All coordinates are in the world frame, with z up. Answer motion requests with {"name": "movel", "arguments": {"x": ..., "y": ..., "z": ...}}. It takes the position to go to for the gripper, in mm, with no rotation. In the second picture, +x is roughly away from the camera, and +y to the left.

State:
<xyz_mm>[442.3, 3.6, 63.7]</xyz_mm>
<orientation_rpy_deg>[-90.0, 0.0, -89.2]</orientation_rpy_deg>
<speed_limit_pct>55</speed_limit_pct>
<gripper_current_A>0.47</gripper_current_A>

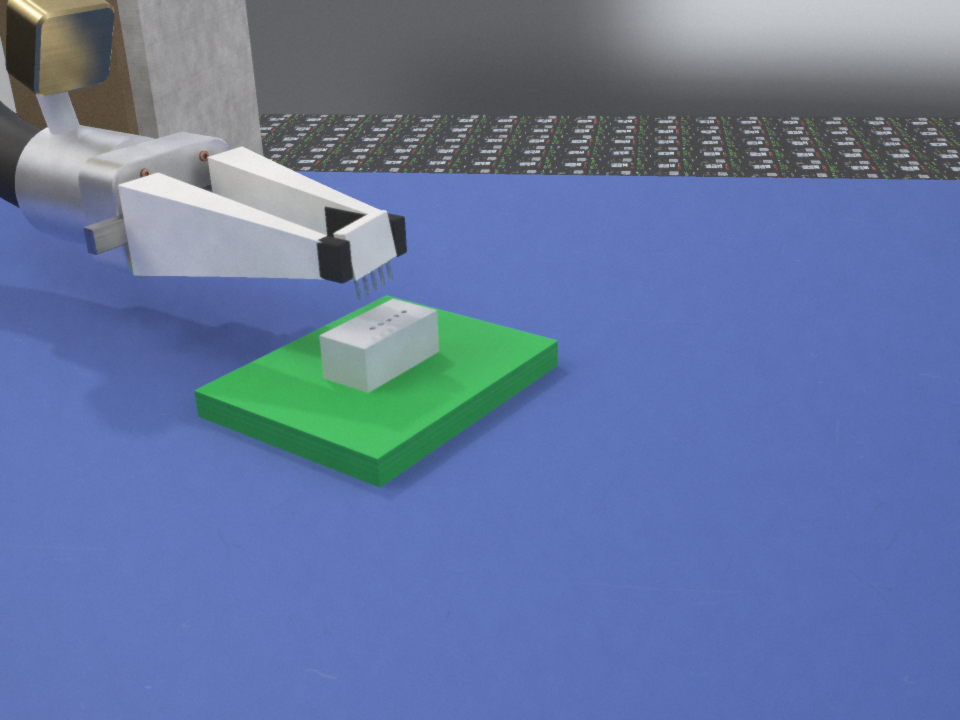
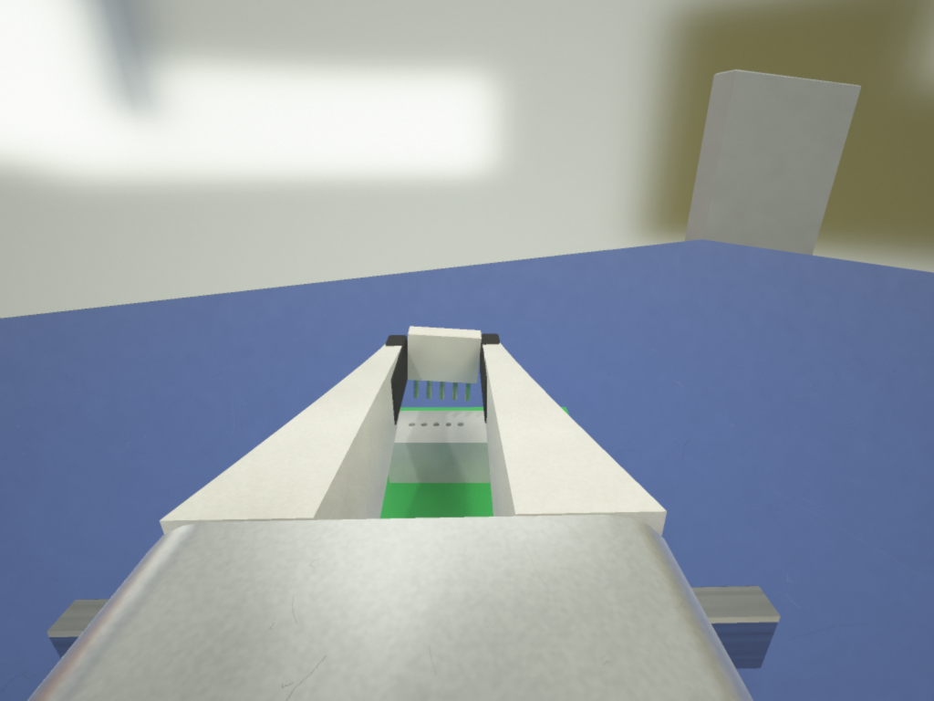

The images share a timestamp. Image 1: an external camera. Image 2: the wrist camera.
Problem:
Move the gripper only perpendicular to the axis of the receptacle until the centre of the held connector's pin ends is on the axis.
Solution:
{"name": "movel", "arguments": {"x": 445.4, "y": 6.4, "z": 63.7}}
